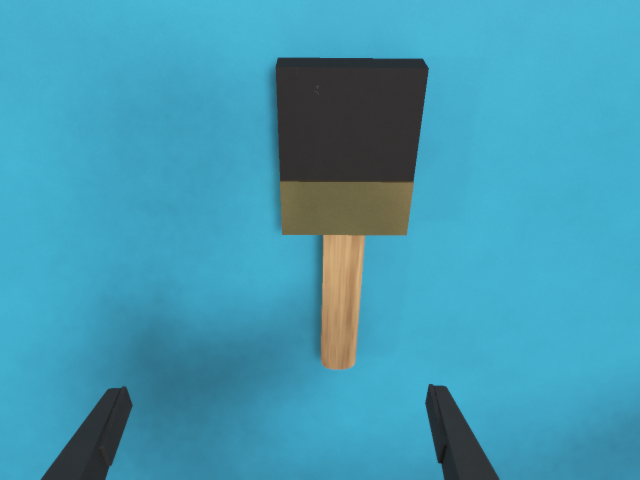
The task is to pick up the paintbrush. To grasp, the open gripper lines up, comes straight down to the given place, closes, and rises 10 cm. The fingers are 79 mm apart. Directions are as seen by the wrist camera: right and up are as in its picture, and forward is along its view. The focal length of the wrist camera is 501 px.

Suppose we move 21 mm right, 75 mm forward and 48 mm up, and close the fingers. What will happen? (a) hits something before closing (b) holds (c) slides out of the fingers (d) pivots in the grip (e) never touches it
e
